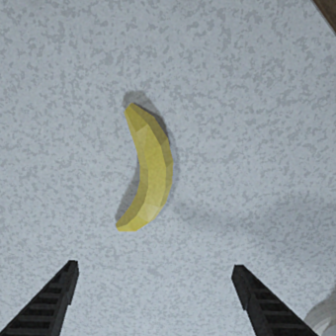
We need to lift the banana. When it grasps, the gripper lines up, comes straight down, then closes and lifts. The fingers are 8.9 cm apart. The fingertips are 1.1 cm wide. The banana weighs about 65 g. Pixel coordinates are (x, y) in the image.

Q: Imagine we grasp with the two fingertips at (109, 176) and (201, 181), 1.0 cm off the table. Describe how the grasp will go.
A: It's held firmly, and lifts cleanly.
